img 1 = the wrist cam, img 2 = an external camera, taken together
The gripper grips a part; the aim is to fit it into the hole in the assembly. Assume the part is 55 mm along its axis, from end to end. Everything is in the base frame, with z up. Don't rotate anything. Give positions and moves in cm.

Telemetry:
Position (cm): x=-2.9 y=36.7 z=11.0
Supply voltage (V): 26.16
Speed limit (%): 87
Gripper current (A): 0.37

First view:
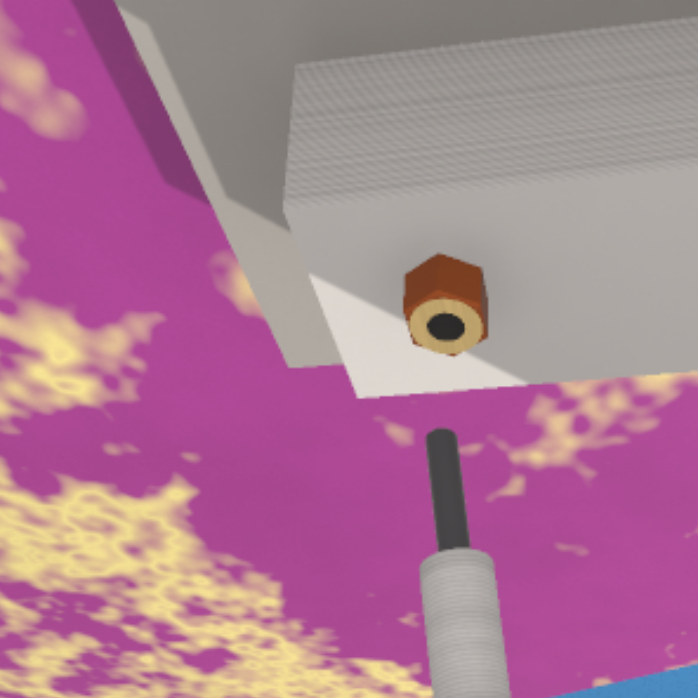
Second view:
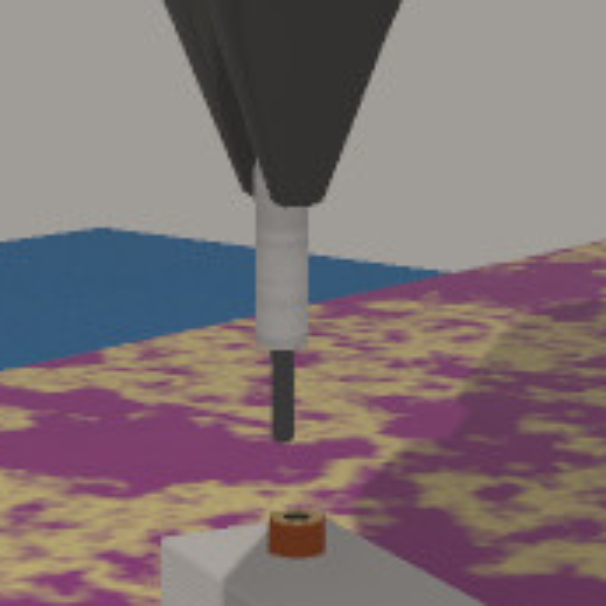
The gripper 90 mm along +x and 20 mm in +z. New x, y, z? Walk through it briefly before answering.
Now at x=-2.9 y=36.7 z=11.0
Move by x=9.0 y=0.0 z=2.0
x: -2.9 + 9.0 = 6.1
y: 36.7 + 0.0 = 36.7
z: 11.0 + 2.0 = 13.0
So: x=6.1 y=36.7 z=13.0
